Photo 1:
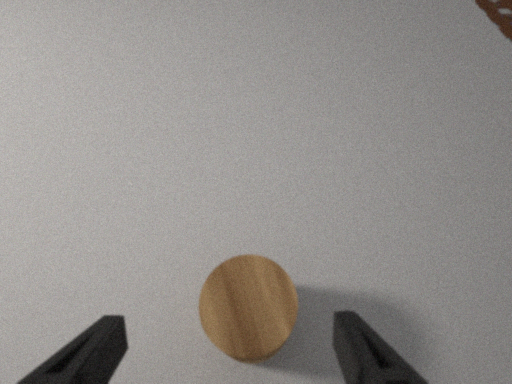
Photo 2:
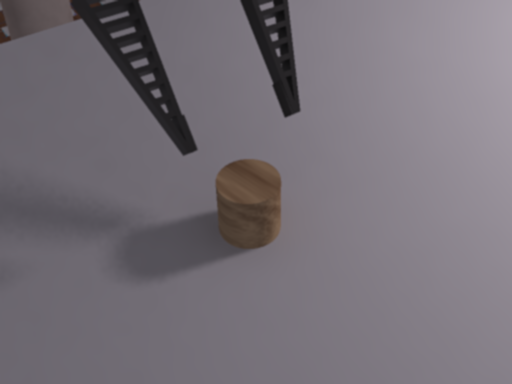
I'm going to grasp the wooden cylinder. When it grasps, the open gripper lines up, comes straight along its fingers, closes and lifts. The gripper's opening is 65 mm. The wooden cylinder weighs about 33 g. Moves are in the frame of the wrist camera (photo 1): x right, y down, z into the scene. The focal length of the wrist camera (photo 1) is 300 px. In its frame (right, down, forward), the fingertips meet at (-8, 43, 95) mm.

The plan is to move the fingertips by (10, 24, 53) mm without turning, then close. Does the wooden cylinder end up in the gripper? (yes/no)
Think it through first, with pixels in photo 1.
Open fingertips: (192, 329) and (325, 327)
Their height above the table: 10 mm
Way in: clear.
The fingers overlap it by 26 mm from their tips.
Width at the pads: 40 mm
Once gripped, the pads press on it about 5° from head-on.
Weight: about 33 g
Center of mass: (249, 311)
The pads can hold that.
Answer: yes
